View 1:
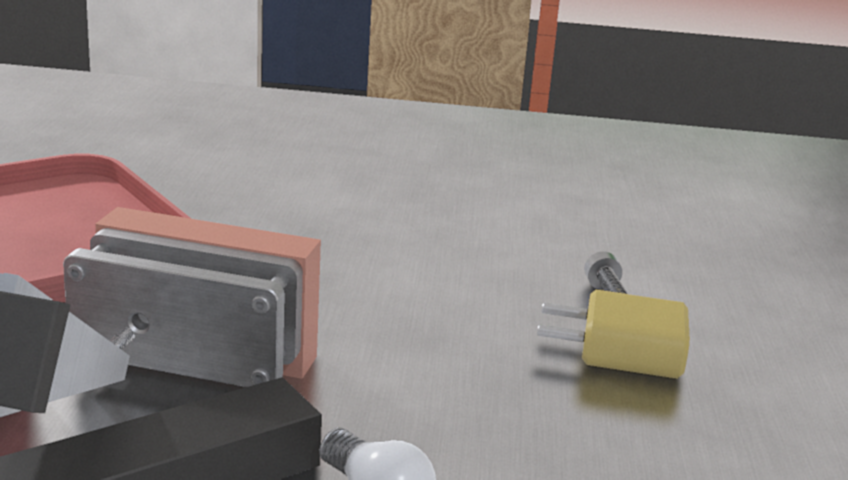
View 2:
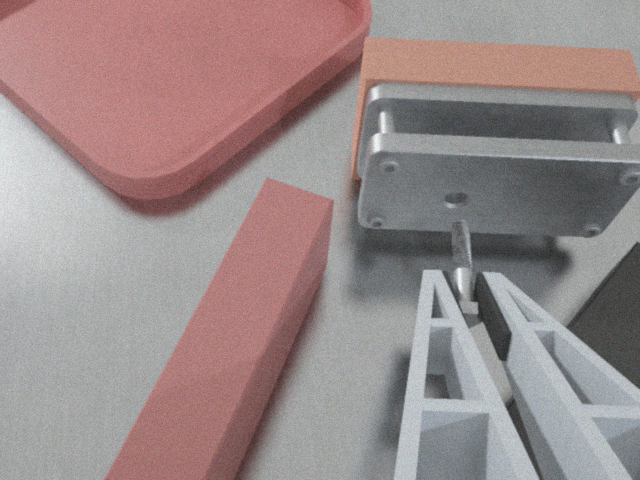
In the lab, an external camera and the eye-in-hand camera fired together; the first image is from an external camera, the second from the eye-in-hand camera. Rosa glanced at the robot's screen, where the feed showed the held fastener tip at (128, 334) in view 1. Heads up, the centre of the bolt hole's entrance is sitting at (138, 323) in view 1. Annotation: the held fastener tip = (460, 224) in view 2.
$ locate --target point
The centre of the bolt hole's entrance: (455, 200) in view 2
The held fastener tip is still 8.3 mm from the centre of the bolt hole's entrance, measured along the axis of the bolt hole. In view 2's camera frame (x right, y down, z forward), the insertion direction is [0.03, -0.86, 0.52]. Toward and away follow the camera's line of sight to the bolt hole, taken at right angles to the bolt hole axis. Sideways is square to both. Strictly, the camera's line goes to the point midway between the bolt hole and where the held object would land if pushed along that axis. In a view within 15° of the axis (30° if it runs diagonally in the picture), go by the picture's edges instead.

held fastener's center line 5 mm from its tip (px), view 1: (120, 340)
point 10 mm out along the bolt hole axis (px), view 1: (124, 336)
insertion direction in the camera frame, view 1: [0.23, -0.38, 0.90]
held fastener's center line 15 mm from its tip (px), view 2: (462, 270)
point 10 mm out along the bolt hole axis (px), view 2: (458, 229)
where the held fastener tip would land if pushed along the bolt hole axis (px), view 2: (457, 200)
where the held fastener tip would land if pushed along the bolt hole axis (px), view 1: (140, 322)
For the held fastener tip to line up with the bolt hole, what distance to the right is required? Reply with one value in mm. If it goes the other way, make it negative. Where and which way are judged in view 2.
-1
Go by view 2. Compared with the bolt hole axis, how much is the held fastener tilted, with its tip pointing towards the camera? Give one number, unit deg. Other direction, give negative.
-3
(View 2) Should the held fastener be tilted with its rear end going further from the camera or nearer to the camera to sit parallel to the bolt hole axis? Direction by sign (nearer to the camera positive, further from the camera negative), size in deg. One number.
-3
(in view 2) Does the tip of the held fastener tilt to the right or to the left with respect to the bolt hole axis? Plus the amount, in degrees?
right, 2°
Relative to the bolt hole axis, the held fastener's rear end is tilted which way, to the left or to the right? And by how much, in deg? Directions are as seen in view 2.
left, 2°
